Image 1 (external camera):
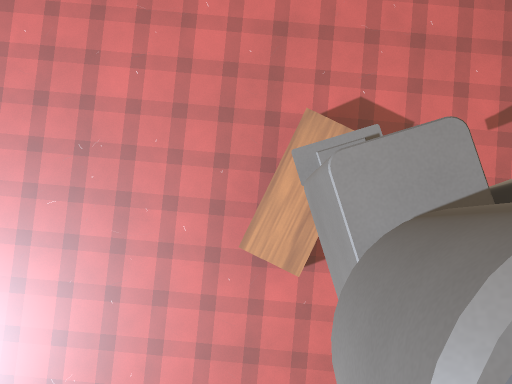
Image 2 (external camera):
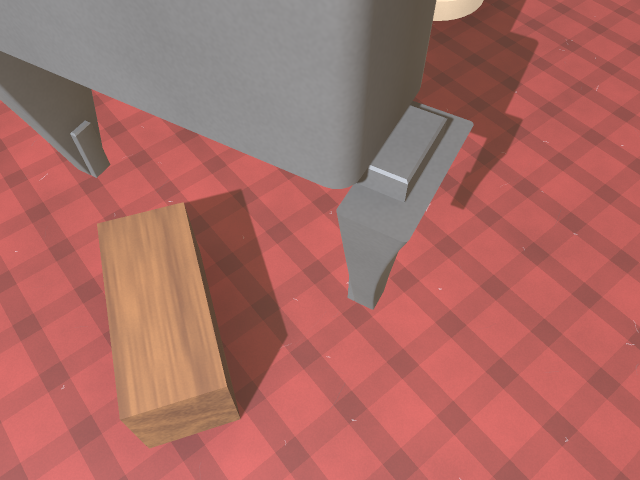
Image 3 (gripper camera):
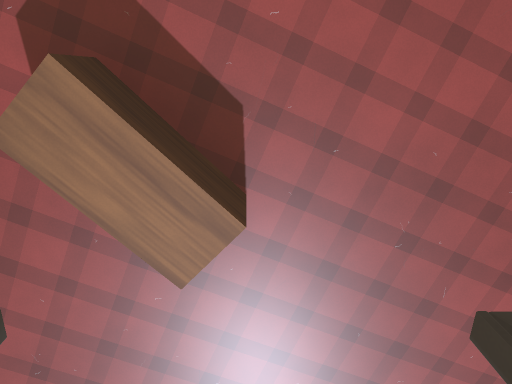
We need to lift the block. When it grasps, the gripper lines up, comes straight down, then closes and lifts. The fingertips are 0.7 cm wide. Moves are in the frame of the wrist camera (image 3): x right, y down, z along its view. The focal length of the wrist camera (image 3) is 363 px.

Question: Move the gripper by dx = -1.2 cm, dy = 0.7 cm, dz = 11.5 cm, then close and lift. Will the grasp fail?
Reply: Yes.

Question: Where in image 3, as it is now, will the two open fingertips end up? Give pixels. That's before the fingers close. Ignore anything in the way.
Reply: (138, 254) and (315, 256)

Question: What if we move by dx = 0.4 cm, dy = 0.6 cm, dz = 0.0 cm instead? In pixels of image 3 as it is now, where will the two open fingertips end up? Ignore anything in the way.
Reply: (26, 352) and (491, 353)

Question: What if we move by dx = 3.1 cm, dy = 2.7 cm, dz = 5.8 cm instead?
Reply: (208, 340) and (460, 340)

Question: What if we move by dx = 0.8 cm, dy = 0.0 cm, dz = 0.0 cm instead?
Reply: (46, 321) and (510, 324)

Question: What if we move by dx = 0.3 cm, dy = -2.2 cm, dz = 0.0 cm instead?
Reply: (23, 206) and (488, 212)

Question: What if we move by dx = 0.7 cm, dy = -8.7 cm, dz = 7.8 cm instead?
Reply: (155, 38) and (375, 45)
